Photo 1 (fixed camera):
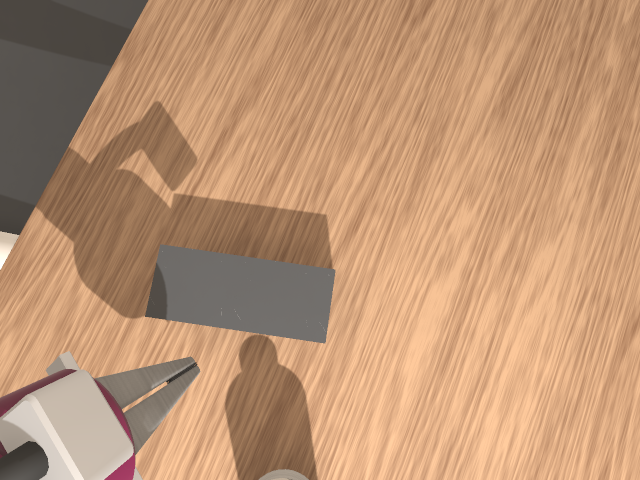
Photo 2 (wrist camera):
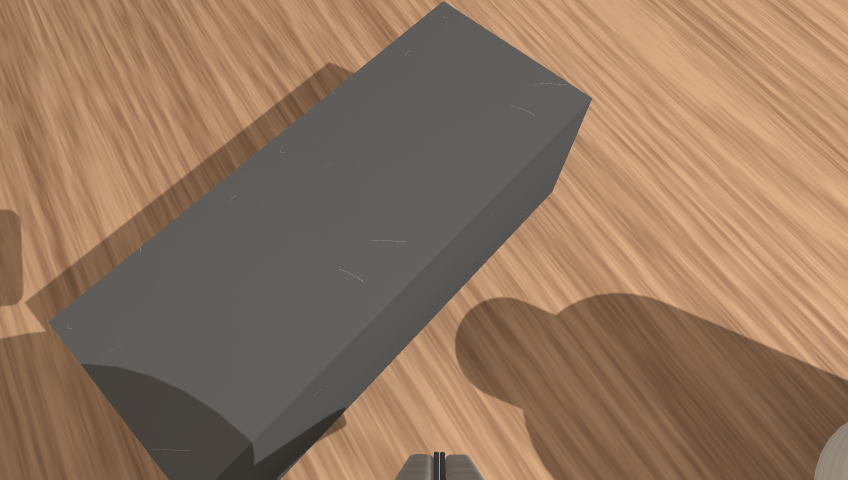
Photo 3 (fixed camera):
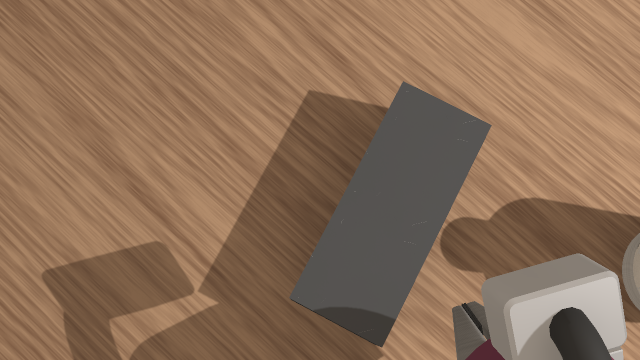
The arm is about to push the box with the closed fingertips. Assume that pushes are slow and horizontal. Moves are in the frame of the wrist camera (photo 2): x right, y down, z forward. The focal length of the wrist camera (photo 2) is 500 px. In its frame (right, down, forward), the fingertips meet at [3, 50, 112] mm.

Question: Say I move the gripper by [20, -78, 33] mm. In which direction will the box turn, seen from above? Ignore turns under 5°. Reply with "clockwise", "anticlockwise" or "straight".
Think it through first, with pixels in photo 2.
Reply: The push goes from [439, 465] to [505, 145].
In photo 2, it goes mostly up.
The center of mass is at [358, 242]. Projected to the push's height, it's at [350, 221].
The push's line passes right of the center of mass.
Pushing up, right of the center of mass, turns it counterclockwise.
Answer: anticlockwise

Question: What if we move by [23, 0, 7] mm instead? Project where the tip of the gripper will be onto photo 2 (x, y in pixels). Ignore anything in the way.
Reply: [536, 453]
